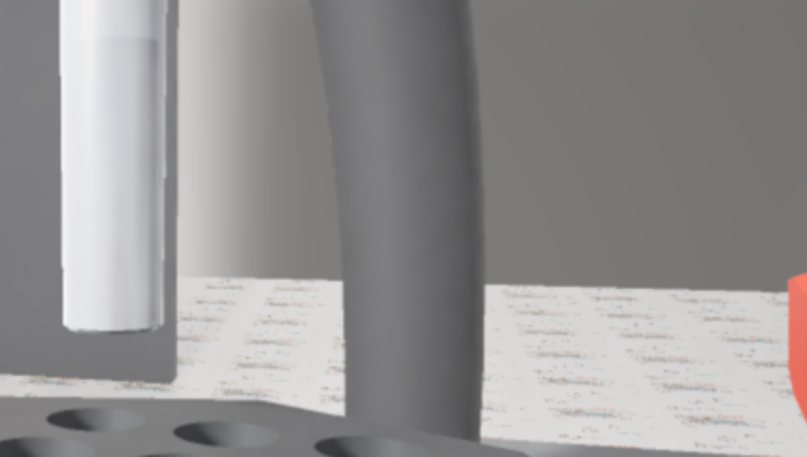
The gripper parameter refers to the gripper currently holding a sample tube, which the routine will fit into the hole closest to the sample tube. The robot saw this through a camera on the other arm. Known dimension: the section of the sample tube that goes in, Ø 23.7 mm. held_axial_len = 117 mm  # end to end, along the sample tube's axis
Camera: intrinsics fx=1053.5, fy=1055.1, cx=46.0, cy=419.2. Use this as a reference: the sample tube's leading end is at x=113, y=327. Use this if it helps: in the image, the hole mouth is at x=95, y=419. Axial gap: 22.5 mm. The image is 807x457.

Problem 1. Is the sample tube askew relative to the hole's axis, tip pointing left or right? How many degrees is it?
1.1 deg right
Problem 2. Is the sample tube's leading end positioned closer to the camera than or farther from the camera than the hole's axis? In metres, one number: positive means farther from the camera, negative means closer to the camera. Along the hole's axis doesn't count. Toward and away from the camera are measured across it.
0.0014
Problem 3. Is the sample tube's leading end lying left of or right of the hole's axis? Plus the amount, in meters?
0.0039 m right
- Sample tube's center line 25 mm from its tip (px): x=113, y=221
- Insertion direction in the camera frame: [-0.01, 0.97, 0.23]
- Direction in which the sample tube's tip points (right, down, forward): [0.01, 0.97, 0.23]
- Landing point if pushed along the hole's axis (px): x=111, y=418
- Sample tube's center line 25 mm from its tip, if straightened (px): x=115, y=221
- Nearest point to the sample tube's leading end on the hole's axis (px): x=96, y=327
